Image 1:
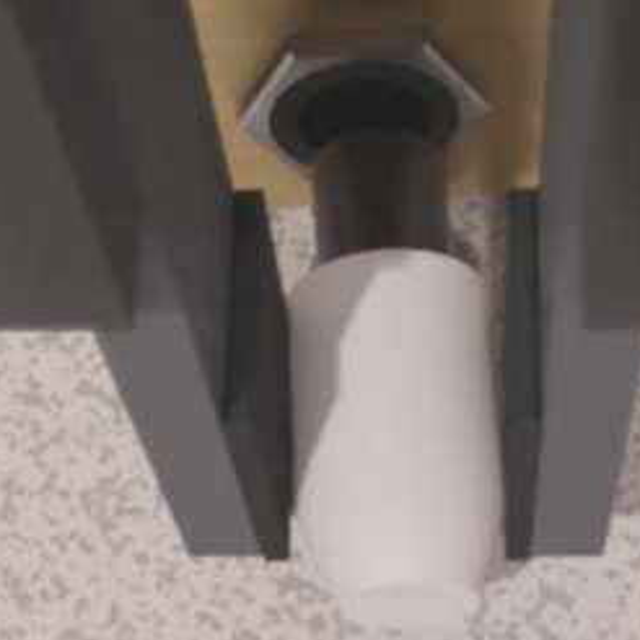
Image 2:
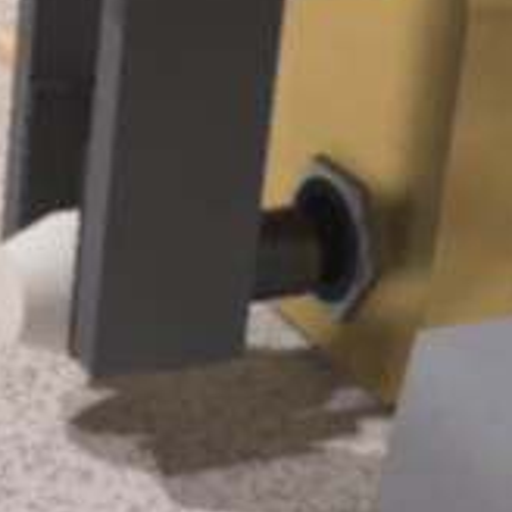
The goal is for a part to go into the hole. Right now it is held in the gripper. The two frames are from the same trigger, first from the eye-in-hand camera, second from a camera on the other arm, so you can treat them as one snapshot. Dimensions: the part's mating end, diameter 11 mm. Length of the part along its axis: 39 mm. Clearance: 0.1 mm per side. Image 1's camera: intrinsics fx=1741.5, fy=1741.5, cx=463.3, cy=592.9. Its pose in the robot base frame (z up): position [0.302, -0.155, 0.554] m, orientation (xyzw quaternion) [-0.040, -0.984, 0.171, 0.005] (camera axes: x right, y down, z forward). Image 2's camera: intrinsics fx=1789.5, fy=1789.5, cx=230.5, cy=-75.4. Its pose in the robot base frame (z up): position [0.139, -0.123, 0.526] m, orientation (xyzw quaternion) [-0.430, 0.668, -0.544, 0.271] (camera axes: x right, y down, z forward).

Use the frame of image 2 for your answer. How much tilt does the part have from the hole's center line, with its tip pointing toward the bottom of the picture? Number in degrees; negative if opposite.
0
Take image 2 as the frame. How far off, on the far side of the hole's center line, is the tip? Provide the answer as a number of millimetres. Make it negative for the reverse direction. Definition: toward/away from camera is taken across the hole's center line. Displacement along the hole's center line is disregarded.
-0.5
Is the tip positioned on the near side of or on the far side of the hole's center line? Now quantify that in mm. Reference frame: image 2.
0.5 mm to the near side
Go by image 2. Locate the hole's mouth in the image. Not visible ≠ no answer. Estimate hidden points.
[323, 239]
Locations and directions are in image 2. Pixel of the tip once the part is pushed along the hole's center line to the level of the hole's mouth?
[326, 245]
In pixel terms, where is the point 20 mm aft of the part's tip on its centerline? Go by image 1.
[393, 371]
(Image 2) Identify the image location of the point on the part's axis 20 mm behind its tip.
[160, 270]
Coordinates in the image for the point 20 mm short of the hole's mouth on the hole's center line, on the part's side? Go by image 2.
[179, 261]
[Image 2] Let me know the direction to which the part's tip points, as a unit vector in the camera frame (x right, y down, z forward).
[0.87, -0.04, 0.49]
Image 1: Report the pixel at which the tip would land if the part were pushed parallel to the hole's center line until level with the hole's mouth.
[374, 123]
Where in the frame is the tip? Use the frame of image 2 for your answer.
[307, 248]
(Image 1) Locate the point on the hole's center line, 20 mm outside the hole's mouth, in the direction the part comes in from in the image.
[380, 338]
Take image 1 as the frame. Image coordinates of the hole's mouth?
[364, 121]
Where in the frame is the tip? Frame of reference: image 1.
[376, 152]
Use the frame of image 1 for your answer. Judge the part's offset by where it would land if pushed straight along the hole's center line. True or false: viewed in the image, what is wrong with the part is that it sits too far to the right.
True
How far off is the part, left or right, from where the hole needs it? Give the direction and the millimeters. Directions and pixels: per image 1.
0.8 mm right
